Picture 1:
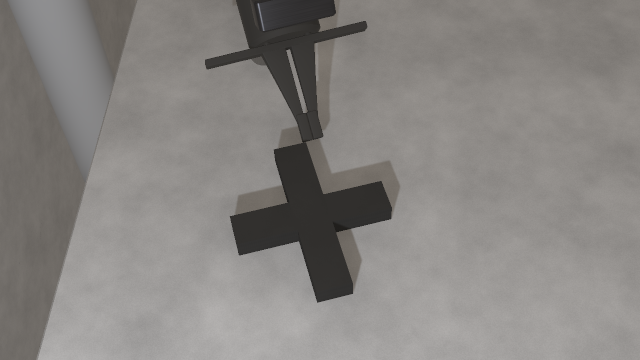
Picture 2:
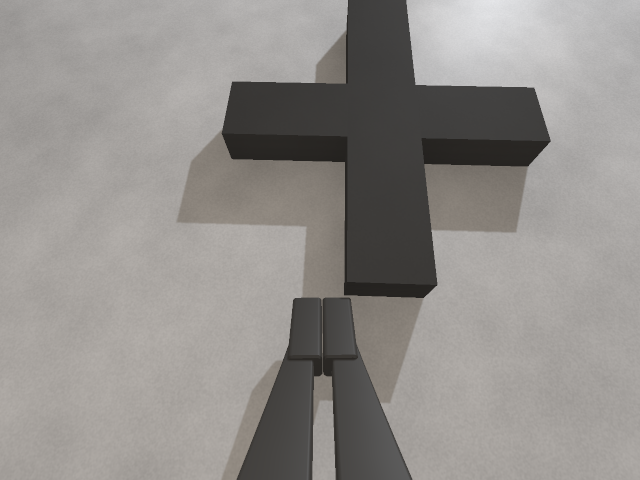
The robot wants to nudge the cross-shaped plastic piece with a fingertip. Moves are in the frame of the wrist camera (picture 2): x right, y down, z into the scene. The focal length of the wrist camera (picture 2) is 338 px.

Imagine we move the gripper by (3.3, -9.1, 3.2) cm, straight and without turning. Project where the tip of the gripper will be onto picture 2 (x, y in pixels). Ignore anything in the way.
(405, 61)

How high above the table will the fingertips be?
1.7 cm

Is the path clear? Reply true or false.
false

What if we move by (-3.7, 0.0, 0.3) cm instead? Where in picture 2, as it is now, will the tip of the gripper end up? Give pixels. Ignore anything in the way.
(202, 304)
